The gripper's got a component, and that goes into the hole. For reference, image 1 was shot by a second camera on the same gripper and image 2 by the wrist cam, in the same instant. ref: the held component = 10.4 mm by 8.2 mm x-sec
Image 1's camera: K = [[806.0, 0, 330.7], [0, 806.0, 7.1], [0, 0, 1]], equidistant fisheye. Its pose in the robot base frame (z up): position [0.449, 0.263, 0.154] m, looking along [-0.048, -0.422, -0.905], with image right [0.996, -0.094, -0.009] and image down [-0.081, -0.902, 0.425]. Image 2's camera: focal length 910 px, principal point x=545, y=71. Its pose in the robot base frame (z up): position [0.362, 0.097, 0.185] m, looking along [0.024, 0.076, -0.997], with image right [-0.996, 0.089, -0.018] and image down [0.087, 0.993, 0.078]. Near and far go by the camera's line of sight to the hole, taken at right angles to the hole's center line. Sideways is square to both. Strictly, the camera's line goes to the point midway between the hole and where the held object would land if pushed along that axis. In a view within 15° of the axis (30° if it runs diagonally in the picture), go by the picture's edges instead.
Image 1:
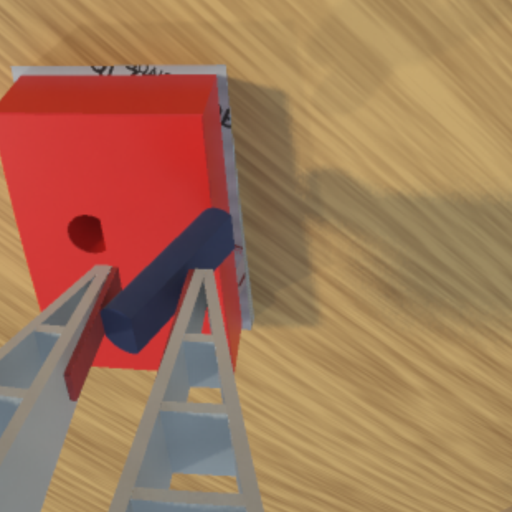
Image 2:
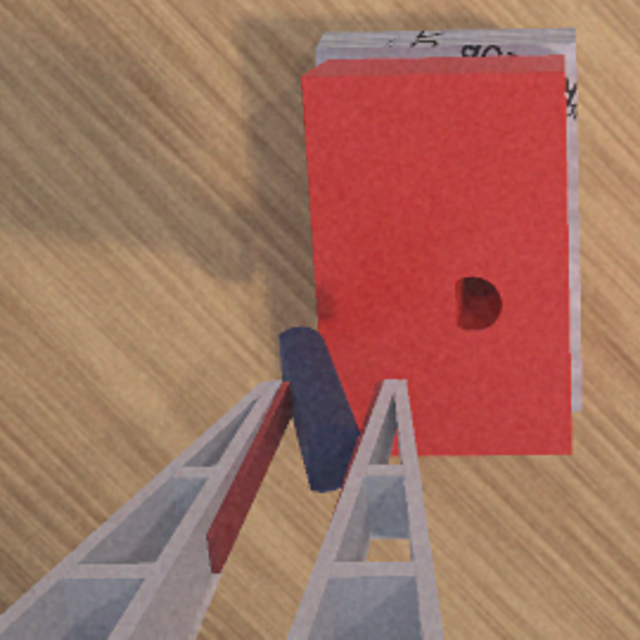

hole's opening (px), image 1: x=90, y=234
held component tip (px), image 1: x=221, y=228
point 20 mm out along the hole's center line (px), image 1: x=65, y=290
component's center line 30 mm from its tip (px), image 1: x=137, y=314
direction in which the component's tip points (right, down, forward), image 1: [0.41, -0.33, 0.85]
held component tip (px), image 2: x=297, y=354
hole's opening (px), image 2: x=472, y=304
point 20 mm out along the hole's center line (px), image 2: x=460, y=356
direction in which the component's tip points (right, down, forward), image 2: [-0.38, -0.14, 0.91]
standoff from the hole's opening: 5.4 mm
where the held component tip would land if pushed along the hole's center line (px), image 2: x=305, y=340
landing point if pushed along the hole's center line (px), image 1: x=224, y=214
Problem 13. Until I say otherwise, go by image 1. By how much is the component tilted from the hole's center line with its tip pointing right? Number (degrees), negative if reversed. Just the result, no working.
21
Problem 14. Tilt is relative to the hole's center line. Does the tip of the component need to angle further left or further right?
Further left
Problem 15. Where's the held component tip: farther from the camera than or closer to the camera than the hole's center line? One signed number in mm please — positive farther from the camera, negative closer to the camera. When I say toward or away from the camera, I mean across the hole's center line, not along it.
-18.1
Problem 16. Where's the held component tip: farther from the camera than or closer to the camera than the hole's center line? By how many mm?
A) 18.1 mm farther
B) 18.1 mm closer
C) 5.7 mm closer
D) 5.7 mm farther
B
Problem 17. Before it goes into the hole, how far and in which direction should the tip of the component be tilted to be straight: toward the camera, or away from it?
10° away from the camera
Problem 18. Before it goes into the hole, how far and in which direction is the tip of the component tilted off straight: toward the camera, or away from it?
10° toward the camera
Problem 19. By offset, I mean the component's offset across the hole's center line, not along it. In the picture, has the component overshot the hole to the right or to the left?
It has overshot to the right.
